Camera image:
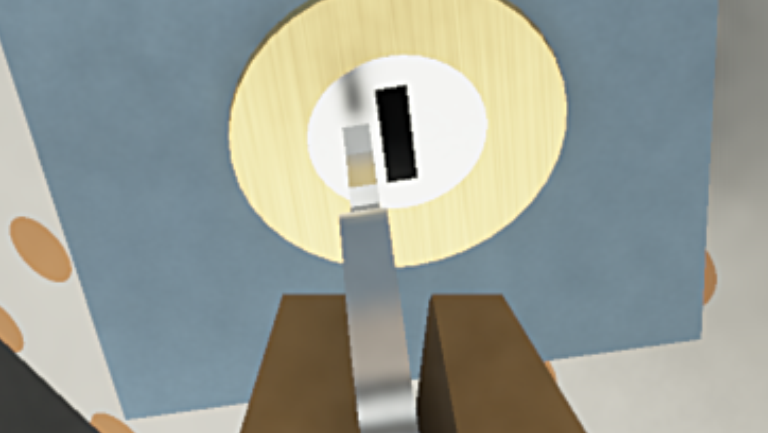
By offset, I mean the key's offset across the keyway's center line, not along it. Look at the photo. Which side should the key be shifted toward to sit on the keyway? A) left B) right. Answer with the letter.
B
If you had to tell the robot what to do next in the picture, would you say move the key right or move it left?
I'd say move it right.
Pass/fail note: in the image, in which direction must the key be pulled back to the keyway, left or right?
Right
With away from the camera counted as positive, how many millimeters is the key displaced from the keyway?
-2.1 mm
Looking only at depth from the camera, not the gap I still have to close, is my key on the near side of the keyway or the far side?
It's on the near side.
